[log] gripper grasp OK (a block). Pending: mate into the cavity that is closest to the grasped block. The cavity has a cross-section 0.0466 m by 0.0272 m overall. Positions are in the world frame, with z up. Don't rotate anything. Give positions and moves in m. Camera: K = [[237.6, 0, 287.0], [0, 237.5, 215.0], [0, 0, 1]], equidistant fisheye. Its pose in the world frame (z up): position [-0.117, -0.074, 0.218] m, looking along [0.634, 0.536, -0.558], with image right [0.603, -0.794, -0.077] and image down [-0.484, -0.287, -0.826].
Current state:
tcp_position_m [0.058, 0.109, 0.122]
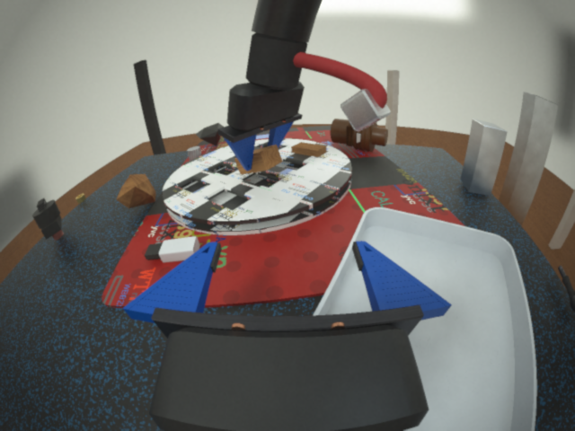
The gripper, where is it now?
[0.058, 0.109, 0.122]
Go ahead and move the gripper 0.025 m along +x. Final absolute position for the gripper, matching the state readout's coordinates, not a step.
[0.083, 0.109, 0.122]
